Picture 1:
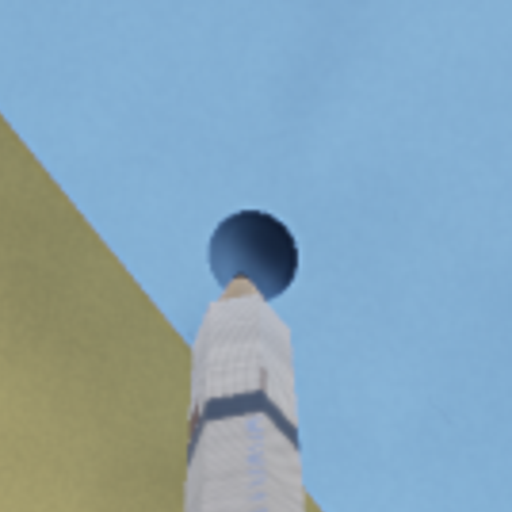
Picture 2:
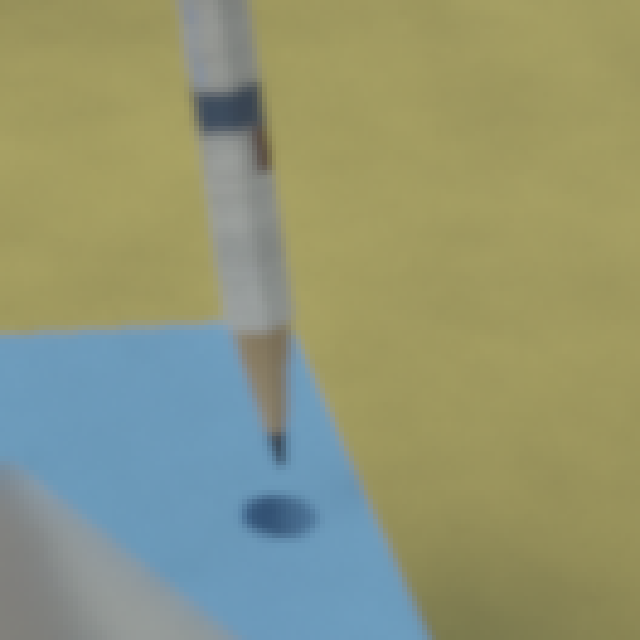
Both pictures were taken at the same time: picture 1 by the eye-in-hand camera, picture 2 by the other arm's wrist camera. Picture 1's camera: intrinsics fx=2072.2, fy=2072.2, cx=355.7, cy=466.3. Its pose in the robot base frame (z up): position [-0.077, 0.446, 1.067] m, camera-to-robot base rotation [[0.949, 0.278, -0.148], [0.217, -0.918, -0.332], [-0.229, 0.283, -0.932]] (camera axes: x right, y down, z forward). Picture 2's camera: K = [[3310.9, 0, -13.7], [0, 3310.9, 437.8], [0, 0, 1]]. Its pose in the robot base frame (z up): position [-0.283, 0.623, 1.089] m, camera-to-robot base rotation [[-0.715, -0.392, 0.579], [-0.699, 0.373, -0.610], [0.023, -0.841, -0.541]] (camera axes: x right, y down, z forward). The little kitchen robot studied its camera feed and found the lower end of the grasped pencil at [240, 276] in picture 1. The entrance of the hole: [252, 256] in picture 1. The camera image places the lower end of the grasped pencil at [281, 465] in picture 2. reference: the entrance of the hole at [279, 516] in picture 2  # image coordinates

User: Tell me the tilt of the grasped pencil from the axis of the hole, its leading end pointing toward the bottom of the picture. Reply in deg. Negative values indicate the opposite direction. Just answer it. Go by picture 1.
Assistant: -6
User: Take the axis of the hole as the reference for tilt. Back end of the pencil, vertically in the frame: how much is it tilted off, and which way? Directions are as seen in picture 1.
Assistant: 6°, down
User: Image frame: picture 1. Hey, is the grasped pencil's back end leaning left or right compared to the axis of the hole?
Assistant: Right
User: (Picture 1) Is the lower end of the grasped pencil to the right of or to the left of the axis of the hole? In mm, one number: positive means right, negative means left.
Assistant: 0.6
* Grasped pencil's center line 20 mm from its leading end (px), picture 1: [241, 359]
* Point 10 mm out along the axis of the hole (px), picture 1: [217, 280]
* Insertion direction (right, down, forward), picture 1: [0.23, -0.28, 0.93]
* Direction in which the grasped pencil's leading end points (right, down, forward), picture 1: [-0.06, -0.38, 0.92]
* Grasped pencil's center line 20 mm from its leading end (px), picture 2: [253, 274]
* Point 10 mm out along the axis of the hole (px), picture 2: [287, 432]
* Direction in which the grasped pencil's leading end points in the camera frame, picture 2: [0.17, 0.93, 0.32]
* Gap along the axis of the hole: 5.6 mm
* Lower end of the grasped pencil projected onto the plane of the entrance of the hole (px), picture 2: [277, 511]
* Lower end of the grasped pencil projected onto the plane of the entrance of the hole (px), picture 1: [259, 263]
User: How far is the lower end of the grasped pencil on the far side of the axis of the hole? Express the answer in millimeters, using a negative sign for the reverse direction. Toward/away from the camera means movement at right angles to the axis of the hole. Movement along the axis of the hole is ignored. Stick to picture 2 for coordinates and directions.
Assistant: 0.7
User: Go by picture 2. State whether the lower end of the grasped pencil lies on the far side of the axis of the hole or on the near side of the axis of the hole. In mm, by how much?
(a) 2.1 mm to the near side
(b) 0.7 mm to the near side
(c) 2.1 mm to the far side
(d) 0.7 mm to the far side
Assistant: d
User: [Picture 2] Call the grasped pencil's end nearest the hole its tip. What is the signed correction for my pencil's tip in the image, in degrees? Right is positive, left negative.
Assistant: -12°
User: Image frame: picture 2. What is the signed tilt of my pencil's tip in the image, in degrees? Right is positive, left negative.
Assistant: 12°
